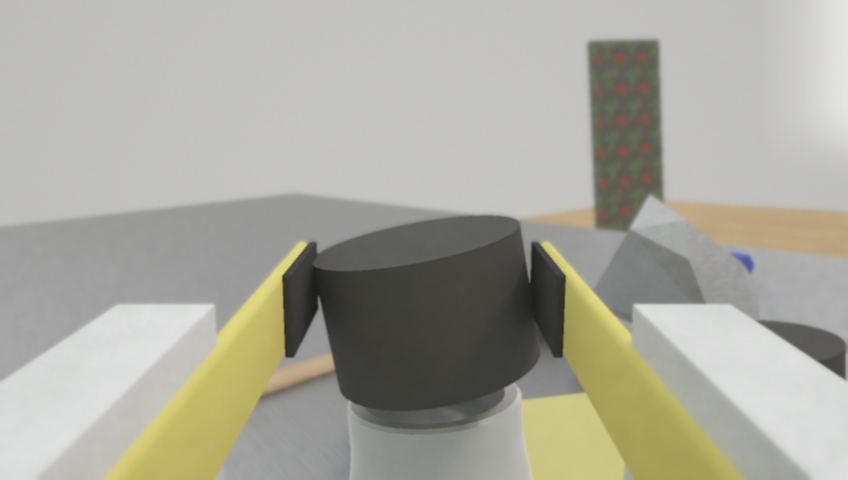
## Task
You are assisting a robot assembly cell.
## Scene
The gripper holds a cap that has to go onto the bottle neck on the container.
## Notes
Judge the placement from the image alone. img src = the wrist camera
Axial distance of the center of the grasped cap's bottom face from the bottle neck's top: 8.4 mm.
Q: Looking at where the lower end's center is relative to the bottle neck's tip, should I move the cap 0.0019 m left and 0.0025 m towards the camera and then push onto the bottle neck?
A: Not yet. That move goes the wrong way. Tilt the cap's top 6° right and 3° away from the camera, pivoting on its lower end. Move the cap 0.0019 m left and 0.0025 m away from the camera. Then push it straight on.
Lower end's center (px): (439, 365)
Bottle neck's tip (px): (433, 395)
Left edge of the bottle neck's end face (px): (350, 401)
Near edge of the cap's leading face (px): (443, 407)
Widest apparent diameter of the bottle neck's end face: 167 px
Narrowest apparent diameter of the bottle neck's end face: 60 px
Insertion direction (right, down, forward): [0.08, 0.99, 0.15]
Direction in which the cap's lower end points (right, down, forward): [0.18, 0.96, 0.19]
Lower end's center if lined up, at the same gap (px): (431, 362)
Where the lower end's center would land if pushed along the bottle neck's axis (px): (441, 398)
